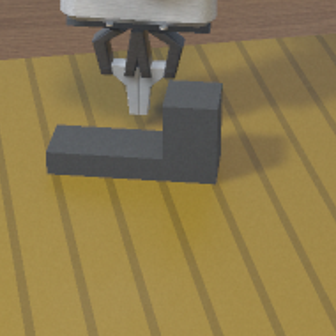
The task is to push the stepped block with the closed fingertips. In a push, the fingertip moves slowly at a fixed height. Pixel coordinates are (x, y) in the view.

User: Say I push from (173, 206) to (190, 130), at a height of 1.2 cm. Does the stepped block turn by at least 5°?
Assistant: Yes
